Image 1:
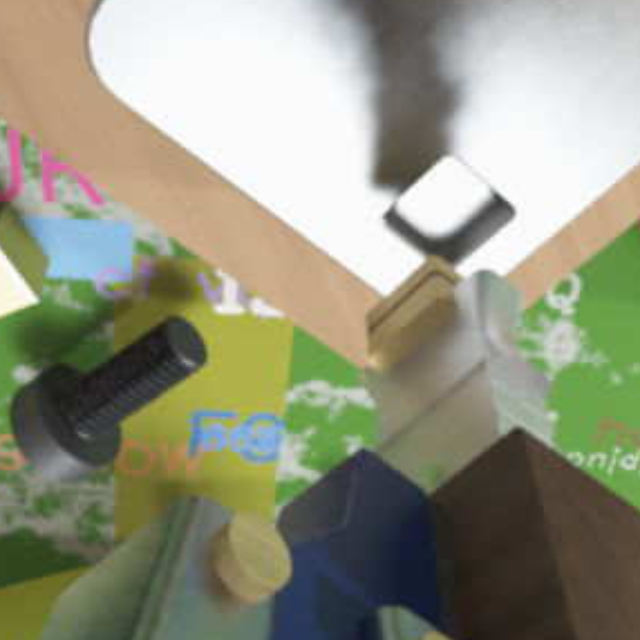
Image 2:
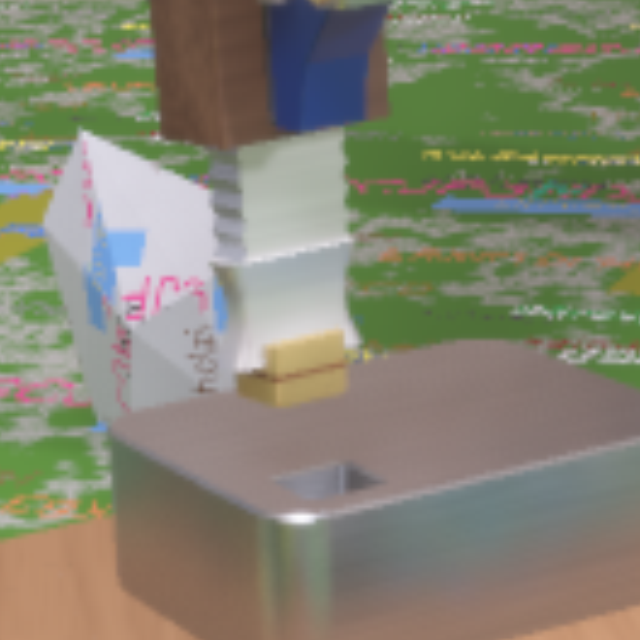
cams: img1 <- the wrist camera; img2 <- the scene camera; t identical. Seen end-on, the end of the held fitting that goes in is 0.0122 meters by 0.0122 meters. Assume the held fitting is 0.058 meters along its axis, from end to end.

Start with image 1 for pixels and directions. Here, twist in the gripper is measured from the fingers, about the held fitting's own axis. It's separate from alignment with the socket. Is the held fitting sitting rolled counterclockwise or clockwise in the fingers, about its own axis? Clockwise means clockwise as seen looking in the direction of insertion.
Counterclockwise
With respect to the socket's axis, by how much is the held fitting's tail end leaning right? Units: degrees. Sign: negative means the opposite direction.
-2
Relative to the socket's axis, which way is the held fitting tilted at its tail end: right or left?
Left
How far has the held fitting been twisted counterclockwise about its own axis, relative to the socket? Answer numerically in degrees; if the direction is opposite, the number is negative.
2
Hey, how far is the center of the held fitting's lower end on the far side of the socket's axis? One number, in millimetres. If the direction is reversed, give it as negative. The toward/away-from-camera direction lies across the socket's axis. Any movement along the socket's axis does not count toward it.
3.1
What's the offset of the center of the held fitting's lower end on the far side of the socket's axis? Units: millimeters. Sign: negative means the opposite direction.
3.1
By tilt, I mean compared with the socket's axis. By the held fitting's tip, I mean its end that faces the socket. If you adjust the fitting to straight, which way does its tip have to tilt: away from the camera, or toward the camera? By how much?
Toward the camera, 2 degrees
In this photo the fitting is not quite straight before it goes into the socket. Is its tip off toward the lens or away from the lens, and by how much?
Away from the lens, 2°
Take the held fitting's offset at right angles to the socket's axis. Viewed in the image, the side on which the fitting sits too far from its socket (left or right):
Left
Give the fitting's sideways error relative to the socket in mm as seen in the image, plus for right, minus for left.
-4.7 mm
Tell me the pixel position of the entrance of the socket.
(448, 216)
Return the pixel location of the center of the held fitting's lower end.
(433, 310)
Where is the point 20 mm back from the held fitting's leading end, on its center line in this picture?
(453, 424)
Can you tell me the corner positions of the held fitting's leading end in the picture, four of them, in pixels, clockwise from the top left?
(365, 314), (432, 252), (502, 305), (435, 363)
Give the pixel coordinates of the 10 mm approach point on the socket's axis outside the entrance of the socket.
(461, 260)
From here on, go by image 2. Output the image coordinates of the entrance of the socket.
(327, 479)
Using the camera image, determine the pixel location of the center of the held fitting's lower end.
(291, 393)
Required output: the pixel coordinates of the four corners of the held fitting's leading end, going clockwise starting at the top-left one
(237, 395), (304, 379), (347, 392), (278, 409)
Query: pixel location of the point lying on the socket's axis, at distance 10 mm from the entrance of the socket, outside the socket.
(325, 414)
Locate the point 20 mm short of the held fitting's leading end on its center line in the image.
(282, 254)
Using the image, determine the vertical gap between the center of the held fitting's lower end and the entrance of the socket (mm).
14.2
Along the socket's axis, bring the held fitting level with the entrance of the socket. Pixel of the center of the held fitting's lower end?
(295, 487)
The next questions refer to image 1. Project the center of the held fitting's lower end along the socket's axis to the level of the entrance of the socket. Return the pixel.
(418, 244)
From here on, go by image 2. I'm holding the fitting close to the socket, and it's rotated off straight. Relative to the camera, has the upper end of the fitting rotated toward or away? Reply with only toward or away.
away
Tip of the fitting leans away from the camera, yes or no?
No
